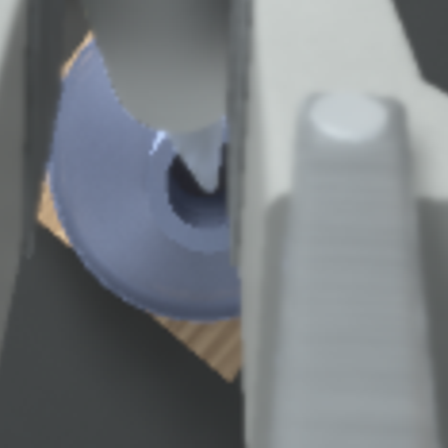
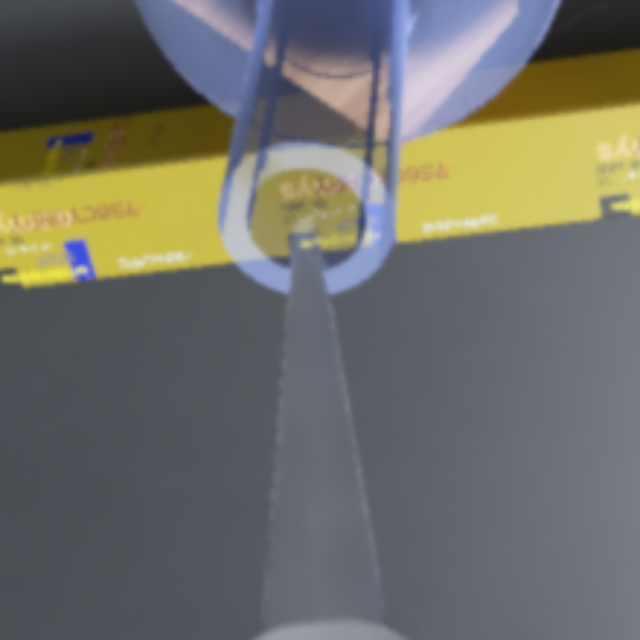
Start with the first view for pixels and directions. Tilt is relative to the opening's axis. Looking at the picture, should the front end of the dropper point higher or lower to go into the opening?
higher

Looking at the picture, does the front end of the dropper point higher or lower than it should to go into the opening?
lower

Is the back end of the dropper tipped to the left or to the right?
left

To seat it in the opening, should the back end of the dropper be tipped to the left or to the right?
right

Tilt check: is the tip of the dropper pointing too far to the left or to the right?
right
